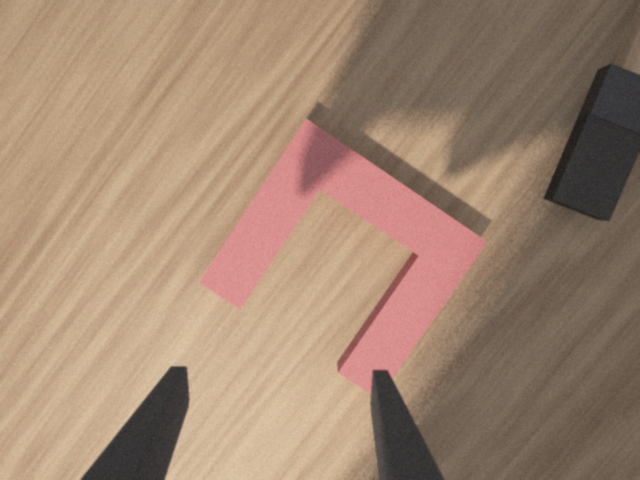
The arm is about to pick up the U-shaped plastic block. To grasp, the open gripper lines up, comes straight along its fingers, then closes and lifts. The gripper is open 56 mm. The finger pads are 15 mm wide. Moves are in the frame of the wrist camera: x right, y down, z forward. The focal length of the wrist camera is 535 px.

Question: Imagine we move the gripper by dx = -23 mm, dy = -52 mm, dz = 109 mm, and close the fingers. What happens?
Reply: It's held firmly, and lifts cleanly.

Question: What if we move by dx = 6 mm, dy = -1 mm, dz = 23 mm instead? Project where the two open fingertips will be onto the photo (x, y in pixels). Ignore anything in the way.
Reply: (223, 363) and (383, 366)

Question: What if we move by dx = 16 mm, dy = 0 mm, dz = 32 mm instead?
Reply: (254, 360) and (406, 363)
